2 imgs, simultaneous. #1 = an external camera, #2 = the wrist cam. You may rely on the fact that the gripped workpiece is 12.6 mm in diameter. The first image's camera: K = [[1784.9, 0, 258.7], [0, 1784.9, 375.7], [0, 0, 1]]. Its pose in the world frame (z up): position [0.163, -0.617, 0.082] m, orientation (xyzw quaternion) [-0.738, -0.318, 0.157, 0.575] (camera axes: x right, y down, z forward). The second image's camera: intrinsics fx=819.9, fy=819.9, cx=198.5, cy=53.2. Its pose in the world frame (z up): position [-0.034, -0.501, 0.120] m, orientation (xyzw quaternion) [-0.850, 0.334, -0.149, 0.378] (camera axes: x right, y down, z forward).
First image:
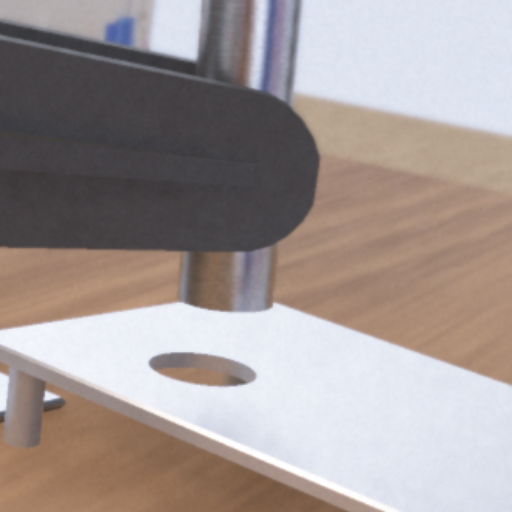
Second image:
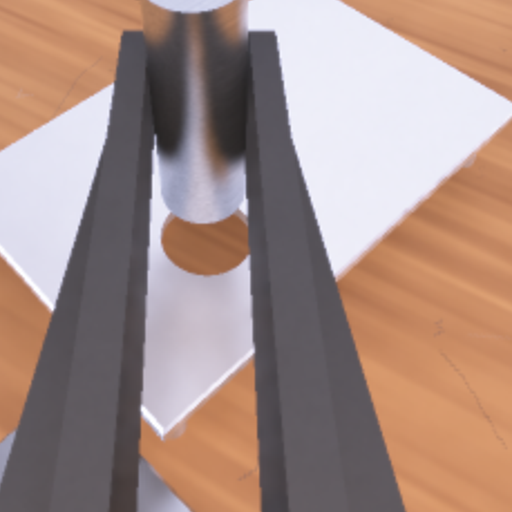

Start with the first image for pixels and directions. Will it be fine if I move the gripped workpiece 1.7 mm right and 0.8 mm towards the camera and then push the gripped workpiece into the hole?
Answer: No. That move goes the wrong way. Tilt the gripped workpiece's rear end 2° right, pivoting on its leading end. Move the gripped workpiece 1.7 mm left and 0.8 mm towards the camera. Then guide it straight in.
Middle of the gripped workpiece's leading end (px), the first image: (224, 300)
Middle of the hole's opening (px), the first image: (202, 368)
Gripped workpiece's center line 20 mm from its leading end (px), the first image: (238, 148)
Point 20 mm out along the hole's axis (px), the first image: (222, 220)
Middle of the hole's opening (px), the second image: (207, 235)
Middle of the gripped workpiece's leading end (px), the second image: (203, 187)
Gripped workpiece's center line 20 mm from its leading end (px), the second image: (198, 95)
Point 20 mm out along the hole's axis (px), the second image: (208, 148)
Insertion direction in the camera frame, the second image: [0.00, 0.74, 0.67]
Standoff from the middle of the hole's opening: 9.3 mm
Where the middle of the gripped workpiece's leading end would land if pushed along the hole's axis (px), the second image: (203, 225)
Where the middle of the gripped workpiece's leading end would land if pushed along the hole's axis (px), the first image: (215, 368)
